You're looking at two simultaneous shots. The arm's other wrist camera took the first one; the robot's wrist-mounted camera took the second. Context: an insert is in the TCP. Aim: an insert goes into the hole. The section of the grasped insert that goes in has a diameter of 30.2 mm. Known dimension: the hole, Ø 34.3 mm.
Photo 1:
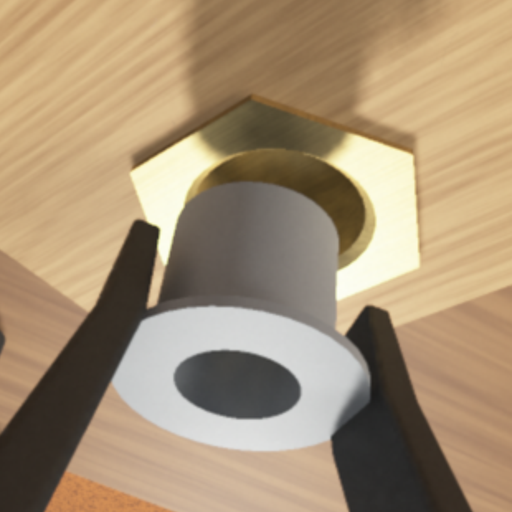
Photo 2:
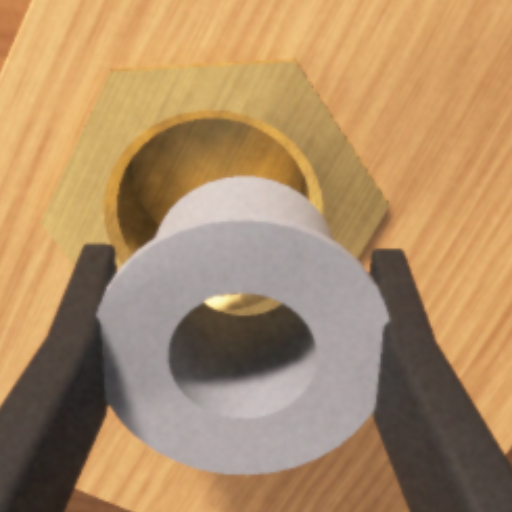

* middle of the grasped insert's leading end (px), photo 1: (255, 240)
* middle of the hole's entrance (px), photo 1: (278, 221)
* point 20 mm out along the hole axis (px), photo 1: (270, 303)
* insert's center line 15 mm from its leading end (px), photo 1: (247, 307)
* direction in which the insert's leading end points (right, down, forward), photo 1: [0.12, -0.66, 0.74]
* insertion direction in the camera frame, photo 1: [0.12, -0.66, 0.74]
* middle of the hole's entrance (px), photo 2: (212, 215)
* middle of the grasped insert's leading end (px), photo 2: (244, 262)
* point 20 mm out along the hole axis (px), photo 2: (207, 267)
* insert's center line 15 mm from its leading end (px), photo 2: (243, 305)
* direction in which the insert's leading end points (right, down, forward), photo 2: [0.03, -0.28, 0.96]
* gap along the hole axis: 10.5 mm
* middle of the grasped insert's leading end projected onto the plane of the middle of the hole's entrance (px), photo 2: (244, 235)
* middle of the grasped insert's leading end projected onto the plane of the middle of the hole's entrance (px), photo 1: (260, 199)
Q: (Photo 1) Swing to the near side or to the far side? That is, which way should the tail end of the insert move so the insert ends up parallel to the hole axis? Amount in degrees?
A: 1 degree to the near side
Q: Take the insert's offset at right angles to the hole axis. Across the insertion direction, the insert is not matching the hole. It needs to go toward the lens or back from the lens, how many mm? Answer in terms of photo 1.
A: Back from the lens, 5.4 mm.
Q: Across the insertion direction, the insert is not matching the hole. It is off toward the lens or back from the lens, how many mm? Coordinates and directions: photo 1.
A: Toward the lens, 5.4 mm.
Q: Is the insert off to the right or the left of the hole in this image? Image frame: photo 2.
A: The right
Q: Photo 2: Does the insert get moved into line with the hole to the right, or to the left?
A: left
